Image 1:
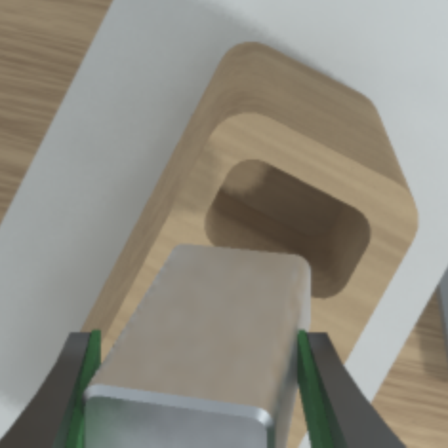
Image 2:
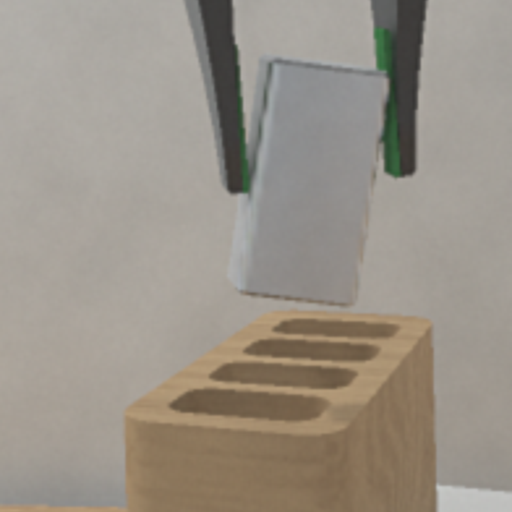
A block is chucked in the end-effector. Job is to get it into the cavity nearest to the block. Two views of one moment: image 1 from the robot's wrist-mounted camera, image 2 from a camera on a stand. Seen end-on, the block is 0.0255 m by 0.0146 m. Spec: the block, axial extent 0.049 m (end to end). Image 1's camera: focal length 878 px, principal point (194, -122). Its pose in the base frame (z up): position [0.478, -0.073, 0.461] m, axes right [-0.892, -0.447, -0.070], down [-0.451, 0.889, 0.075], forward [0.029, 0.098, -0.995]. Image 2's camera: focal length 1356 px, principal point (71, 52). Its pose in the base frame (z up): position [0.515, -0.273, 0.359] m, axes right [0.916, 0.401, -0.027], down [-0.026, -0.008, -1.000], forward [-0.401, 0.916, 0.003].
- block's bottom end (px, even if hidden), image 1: (240, 287)
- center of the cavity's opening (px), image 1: (287, 229)
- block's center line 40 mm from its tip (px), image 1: (189, 416)
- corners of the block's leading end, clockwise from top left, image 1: (176, 245), (306, 258), (305, 330), (176, 315)
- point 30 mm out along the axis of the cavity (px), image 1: (293, 311)
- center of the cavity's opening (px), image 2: (249, 404)
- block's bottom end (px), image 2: (290, 293)
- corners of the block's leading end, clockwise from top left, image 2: (230, 278), (338, 291), (353, 307), (240, 294)
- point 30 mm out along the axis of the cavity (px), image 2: (245, 260)
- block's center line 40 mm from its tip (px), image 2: (318, 105)
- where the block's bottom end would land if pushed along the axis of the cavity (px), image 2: (293, 402)
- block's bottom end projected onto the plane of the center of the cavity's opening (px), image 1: (242, 227)

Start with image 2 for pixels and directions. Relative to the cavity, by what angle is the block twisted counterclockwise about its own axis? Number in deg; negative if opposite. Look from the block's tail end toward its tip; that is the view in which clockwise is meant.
27

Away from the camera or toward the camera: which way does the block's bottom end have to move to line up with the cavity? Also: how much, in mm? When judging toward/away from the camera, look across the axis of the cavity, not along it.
toward, 1.8 mm

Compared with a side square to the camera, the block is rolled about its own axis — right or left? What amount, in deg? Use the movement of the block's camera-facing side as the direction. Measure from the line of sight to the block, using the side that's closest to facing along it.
right, 14°

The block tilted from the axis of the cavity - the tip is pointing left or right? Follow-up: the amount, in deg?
left, 10°

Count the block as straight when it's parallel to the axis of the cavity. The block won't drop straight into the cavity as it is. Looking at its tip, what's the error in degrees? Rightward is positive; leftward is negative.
-10°

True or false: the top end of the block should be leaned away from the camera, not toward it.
True

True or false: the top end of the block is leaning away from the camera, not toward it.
False

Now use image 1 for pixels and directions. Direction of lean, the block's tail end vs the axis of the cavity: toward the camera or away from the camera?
toward

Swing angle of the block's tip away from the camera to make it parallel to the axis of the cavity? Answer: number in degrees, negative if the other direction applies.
-5
